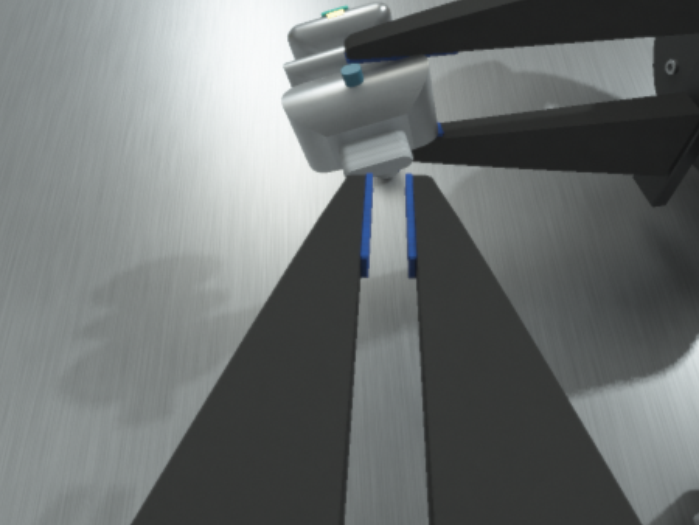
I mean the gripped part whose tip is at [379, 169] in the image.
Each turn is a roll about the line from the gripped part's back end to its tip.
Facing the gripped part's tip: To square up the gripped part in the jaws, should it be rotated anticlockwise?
no
